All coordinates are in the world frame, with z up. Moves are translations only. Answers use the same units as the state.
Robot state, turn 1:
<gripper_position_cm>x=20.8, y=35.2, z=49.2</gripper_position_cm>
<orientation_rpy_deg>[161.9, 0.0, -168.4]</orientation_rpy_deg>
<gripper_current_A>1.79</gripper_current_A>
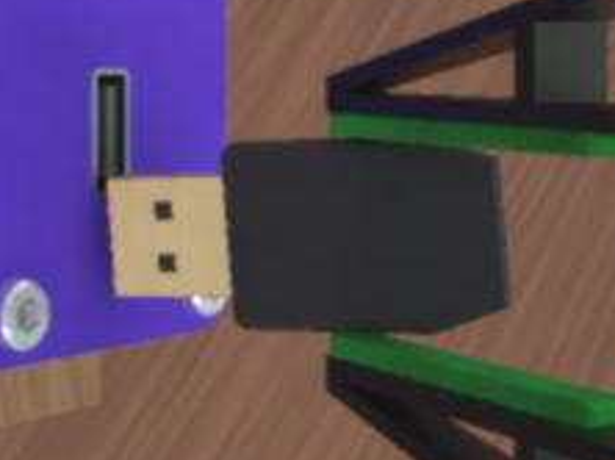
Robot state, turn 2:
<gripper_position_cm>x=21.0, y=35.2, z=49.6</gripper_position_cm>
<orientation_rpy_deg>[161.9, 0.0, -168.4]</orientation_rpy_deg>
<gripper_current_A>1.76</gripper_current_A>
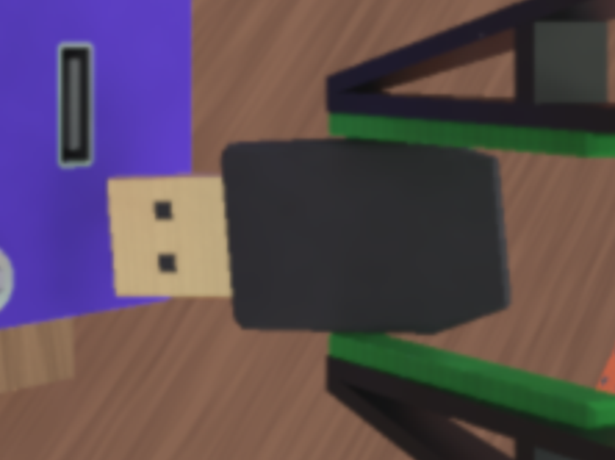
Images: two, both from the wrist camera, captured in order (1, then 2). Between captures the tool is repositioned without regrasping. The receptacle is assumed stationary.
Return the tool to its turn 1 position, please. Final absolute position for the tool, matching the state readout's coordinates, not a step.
x=20.8, y=35.2, z=49.2
